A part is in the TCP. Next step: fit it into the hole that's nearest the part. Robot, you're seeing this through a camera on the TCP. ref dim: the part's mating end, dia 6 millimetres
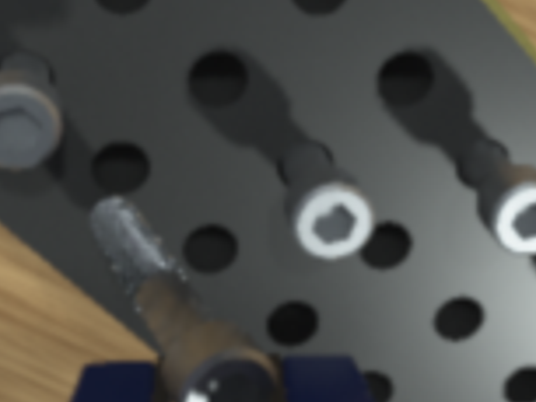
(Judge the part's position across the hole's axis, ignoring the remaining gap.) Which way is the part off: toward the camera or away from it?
Away from the camera, 5.3 mm.

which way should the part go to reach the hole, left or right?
right

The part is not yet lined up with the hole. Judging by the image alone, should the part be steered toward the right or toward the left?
Toward the right

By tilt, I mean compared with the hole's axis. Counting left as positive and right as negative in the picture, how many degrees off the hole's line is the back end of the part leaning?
-13°

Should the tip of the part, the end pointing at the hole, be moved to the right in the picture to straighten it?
Yes

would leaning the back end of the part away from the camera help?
yes

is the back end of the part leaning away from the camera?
no

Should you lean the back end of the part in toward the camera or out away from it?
away
